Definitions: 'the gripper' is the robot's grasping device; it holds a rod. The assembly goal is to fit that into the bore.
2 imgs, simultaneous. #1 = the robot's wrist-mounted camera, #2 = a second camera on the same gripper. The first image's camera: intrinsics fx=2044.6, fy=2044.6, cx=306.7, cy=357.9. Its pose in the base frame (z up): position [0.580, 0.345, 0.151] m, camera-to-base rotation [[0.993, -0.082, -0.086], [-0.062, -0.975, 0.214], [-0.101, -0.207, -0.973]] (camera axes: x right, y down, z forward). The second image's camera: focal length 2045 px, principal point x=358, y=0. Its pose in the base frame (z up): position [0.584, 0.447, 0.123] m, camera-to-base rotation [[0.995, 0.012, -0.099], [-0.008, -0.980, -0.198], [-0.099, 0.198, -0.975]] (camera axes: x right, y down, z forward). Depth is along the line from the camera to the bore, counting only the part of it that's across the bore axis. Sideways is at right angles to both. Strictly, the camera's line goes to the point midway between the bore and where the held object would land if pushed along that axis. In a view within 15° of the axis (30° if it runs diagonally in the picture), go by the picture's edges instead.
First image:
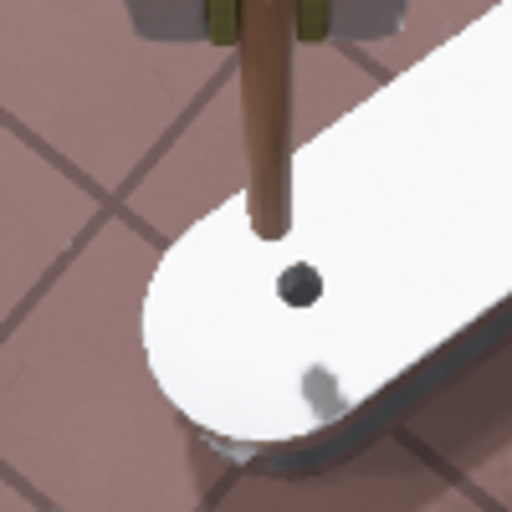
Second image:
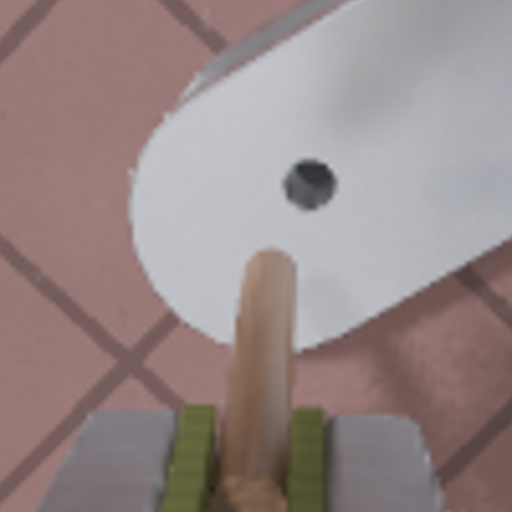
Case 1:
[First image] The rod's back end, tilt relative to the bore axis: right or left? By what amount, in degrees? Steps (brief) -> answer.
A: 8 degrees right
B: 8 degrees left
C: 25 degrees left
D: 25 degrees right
Leading end at x=270, y=220
30 mm back along its center line: x=268, y=81
If it were straight, that would be at x=223, y=110
The difference has a component of 53.4 px right
At about 13.36 px/mm, that's 53.4 / 13.36 = 4.0 mm
Its back end leans asin(4.0 / 30) = 8° that way, so its leading end points left
=> A
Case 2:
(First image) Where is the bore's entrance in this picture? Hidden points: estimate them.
x=299, y=285
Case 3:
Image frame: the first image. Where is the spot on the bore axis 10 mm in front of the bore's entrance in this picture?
x=288, y=260
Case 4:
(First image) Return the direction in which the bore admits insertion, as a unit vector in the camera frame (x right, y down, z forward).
[0.10, 0.21, 0.97]
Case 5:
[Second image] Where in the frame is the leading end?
x=270, y=275
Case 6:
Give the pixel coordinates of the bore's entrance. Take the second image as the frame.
x=309, y=185
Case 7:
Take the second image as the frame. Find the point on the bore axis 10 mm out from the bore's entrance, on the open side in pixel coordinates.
x=295, y=220
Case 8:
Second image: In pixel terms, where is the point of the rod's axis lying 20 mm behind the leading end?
x=262, y=354
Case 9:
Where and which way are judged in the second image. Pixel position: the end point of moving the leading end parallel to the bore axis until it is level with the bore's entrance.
x=309, y=185
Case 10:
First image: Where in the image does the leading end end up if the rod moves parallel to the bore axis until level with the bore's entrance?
x=299, y=285
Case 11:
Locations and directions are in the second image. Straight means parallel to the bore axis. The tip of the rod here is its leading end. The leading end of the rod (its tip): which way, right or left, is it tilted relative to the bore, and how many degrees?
Left, 5°
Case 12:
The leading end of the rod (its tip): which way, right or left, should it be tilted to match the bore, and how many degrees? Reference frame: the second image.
Right, 5°
